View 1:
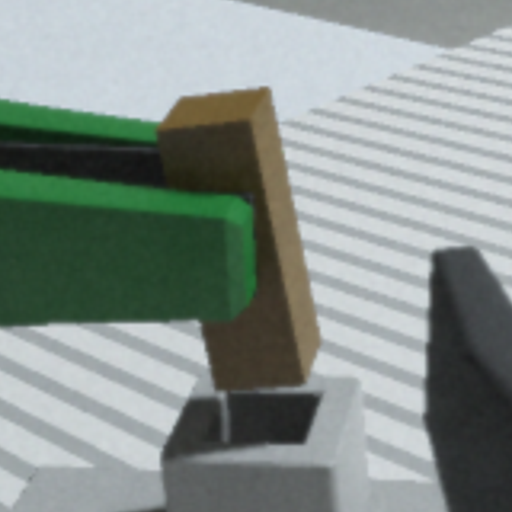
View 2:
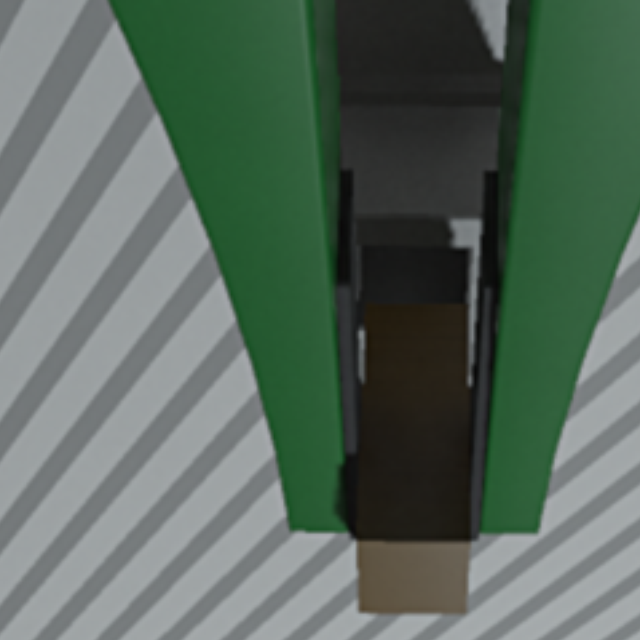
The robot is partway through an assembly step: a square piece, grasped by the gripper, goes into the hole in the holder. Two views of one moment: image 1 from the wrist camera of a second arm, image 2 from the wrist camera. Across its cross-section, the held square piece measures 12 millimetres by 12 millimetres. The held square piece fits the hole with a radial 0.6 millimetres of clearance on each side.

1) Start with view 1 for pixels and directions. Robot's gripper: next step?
Swing the square piece's tail end 6 degrees right, pivoting on its leading end. Move the square piece 1 mm left. Then guide it straight in.
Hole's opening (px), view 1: (263, 415)
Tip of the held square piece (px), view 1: (269, 366)
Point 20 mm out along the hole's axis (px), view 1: (249, 278)
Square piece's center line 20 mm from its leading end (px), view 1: (239, 227)
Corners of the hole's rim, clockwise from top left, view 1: (225, 389), (321, 391), (303, 443), (202, 439)
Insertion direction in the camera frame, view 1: [0.10, 0.92, 0.37]
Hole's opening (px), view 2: (412, 289)
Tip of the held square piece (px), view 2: (416, 343)
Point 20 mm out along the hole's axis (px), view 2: (410, 423)
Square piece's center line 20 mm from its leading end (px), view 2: (414, 468)
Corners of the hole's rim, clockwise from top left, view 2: (356, 248), (470, 249), (465, 329), (358, 327)
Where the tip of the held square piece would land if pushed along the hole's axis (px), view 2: (417, 298)
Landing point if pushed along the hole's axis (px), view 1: (274, 413)
